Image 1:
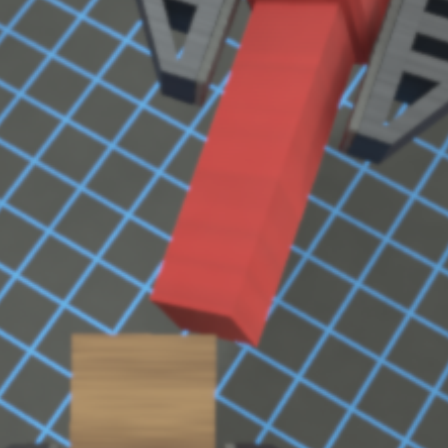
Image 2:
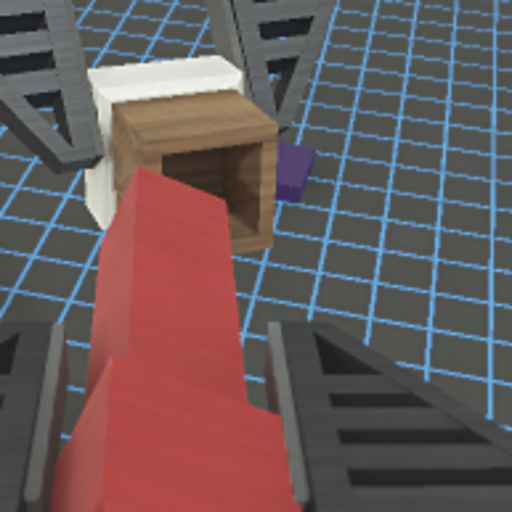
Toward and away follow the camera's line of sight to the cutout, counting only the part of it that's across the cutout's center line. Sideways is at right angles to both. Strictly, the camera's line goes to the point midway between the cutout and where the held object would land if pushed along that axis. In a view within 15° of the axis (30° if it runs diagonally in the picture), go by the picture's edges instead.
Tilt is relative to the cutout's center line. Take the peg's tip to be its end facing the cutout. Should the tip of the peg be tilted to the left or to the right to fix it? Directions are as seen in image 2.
The tip should be tilted to the left.

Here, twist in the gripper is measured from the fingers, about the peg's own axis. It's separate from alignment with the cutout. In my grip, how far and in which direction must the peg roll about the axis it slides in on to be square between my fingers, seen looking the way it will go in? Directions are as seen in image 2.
24° counterclockwise

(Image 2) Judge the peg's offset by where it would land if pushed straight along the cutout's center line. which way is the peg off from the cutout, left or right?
left

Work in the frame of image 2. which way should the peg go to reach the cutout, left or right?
right

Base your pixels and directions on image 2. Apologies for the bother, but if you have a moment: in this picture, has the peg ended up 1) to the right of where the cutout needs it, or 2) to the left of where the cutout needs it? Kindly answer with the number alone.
2

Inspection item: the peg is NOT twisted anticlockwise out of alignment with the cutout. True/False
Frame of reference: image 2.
True
